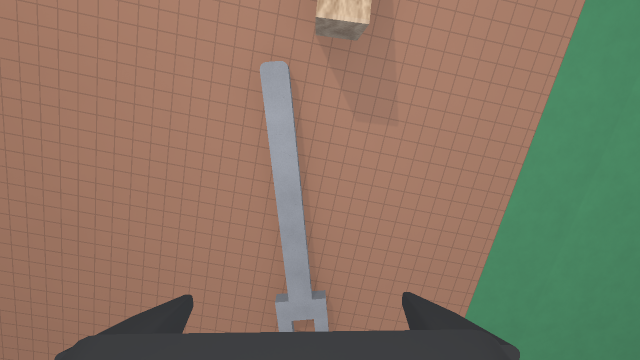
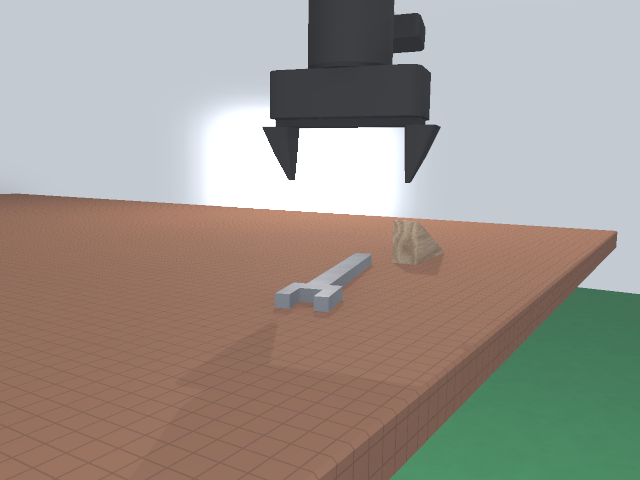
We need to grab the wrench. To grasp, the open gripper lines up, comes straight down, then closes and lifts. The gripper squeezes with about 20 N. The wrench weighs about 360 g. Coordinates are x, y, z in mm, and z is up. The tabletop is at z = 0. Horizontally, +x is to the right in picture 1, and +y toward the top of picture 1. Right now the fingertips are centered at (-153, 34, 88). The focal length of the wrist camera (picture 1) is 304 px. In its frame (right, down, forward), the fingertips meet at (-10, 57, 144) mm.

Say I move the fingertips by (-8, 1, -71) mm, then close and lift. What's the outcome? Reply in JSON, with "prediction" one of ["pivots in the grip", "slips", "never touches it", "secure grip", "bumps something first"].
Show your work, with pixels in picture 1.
Open fingertips: (221, 234) and (362, 232)
Their height above the table: 17 mm
Way in: clear.
Between the pads: nothing. They close 6 mm short of it.
Answer: {"prediction": "never touches it"}
